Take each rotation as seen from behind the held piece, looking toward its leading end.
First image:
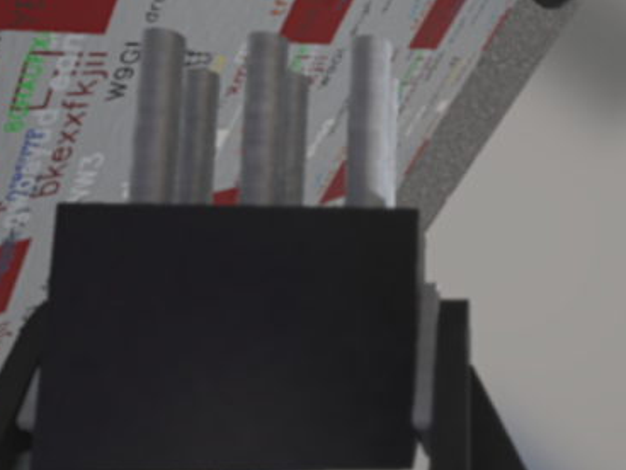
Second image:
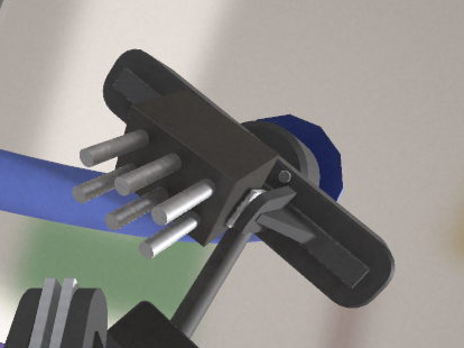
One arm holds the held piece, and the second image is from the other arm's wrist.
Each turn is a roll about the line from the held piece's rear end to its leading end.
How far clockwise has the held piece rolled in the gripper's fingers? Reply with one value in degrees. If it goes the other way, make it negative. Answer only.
4
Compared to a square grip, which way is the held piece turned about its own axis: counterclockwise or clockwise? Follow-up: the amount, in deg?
clockwise, 4°
